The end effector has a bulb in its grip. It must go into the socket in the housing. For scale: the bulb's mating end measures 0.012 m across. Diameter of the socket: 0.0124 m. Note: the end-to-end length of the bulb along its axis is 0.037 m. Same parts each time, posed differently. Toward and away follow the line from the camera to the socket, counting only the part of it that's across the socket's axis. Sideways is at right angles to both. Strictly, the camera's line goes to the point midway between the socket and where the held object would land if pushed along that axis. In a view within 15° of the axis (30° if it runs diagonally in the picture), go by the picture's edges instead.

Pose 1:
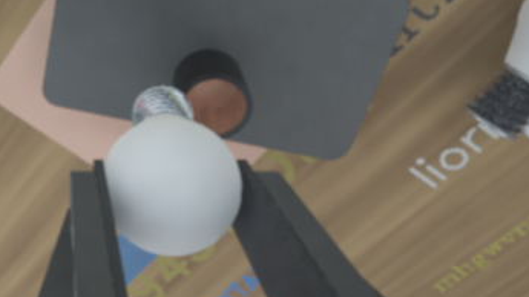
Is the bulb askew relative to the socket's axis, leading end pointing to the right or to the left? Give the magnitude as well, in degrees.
1° left

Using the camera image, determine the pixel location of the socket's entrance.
(213, 107)

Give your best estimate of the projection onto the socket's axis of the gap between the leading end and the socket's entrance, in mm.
1.1

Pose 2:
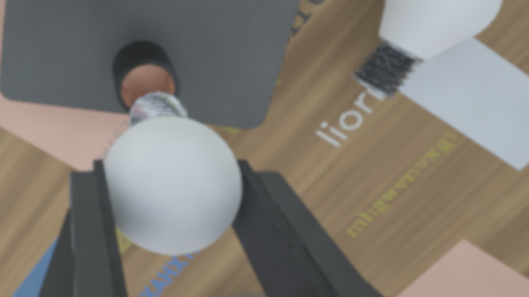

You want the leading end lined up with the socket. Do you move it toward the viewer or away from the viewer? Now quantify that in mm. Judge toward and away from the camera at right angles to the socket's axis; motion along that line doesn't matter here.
1.6 mm away

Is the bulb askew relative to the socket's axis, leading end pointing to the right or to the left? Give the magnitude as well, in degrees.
3° right

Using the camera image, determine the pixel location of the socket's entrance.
(147, 89)

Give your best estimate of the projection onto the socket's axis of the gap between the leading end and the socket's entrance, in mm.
18.6

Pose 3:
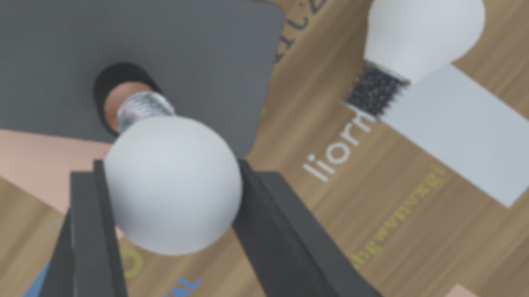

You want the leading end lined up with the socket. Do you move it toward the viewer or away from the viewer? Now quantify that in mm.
0.4 mm away

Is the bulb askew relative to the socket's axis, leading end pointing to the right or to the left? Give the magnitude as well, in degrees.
5° right

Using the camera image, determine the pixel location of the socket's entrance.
(132, 109)

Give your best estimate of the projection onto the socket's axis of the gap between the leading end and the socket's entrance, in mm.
9.1

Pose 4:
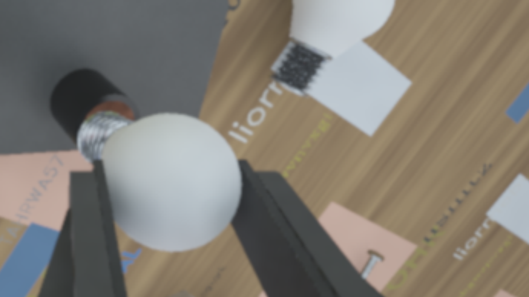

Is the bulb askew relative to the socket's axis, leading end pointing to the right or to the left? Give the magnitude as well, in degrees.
7° left

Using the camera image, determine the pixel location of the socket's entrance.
(108, 127)

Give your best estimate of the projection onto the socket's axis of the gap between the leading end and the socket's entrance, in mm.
1.3

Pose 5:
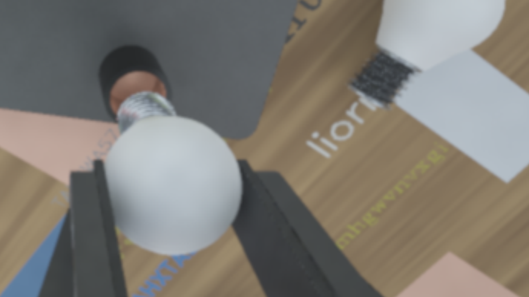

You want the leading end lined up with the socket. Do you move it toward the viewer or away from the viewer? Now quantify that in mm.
0.0 mm

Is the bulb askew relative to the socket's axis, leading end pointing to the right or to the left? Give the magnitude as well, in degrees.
0°

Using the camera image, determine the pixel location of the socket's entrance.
(138, 97)

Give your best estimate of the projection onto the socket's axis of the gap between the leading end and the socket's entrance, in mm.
9.7

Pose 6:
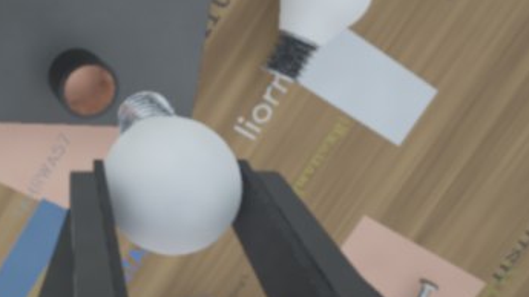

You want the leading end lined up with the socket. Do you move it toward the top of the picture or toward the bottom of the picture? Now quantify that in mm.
0.4 mm down

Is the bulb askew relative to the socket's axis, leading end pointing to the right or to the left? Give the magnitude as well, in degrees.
10° right

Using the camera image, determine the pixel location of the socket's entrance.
(89, 90)

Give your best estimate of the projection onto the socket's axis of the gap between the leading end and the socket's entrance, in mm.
23.0

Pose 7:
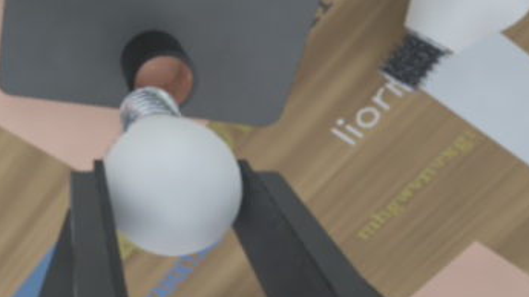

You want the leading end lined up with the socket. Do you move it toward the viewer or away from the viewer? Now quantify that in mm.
0.6 mm toward

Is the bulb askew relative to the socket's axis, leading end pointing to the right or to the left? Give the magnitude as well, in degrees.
2° right

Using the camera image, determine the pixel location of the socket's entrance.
(163, 83)

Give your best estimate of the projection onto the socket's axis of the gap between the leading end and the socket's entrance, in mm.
8.5

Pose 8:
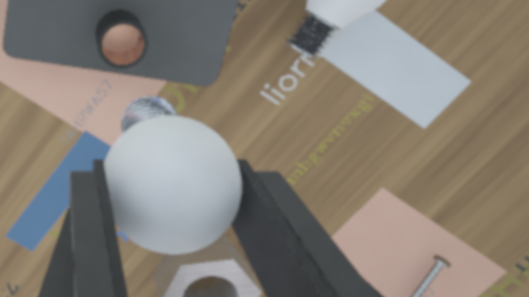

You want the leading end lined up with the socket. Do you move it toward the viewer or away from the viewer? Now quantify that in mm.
0.0 mm

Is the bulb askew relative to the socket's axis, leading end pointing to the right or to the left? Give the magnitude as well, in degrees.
0°

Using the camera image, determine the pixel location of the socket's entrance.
(122, 44)

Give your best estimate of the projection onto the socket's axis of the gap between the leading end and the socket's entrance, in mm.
56.6
